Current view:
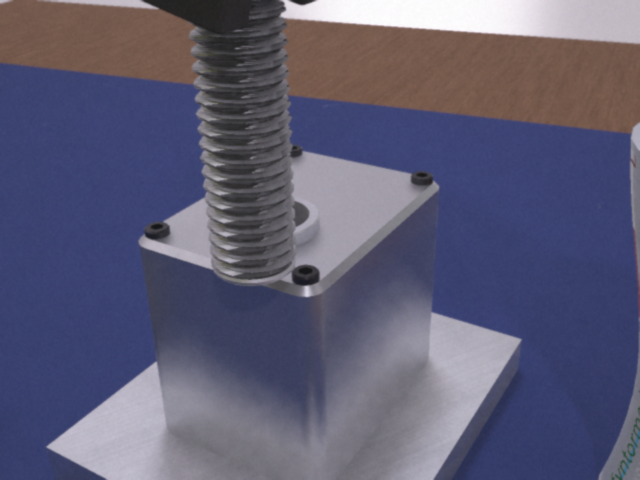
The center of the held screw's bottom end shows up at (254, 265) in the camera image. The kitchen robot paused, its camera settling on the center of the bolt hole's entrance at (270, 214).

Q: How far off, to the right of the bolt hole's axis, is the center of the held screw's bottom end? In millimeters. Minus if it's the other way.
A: -4.8
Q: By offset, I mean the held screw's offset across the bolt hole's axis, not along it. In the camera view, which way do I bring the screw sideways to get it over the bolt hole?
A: To the right
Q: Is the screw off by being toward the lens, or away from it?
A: Toward the lens, 32.9 mm.
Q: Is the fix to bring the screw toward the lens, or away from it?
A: Away from the lens, 32.9 mm.
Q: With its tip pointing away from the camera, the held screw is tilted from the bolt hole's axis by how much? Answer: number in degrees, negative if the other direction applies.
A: -0.4
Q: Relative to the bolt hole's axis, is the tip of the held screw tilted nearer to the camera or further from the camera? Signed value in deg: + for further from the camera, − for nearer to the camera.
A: -0.4
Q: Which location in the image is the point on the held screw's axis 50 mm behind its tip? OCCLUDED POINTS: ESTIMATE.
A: (239, 49)
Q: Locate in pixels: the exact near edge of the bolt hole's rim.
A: (272, 232)
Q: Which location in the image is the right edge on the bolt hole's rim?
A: (309, 212)
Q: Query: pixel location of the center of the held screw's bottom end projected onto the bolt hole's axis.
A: (270, 203)
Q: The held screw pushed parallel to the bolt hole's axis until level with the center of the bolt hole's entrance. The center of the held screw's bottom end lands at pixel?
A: (255, 277)
